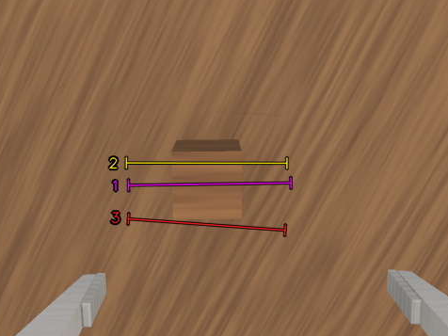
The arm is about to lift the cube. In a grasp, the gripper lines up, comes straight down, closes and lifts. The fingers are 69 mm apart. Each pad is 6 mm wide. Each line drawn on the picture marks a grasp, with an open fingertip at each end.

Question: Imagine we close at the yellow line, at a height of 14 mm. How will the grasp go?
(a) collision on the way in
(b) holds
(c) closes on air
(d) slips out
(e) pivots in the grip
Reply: b
